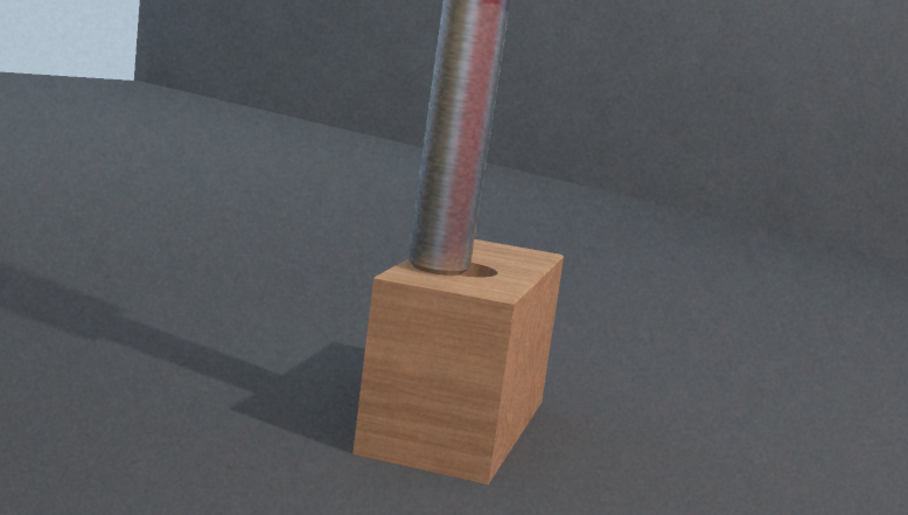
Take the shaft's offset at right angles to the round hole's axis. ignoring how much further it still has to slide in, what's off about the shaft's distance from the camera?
it's too close
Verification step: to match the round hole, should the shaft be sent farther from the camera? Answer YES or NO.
YES
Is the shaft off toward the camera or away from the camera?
toward the camera
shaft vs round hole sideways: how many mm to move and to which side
7.1 mm, right
